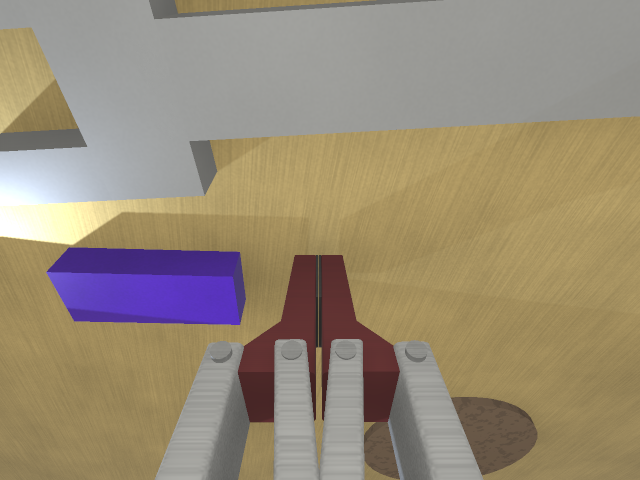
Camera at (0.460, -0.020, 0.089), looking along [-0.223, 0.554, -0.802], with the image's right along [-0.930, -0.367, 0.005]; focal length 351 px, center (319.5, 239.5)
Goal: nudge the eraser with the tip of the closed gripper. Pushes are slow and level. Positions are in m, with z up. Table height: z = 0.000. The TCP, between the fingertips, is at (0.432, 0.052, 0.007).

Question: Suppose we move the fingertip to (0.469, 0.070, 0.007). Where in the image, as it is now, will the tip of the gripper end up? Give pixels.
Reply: (192, 287)

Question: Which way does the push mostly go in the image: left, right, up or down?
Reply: left

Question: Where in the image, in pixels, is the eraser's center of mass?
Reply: (156, 286)

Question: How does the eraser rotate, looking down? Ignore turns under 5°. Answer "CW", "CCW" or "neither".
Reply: neither
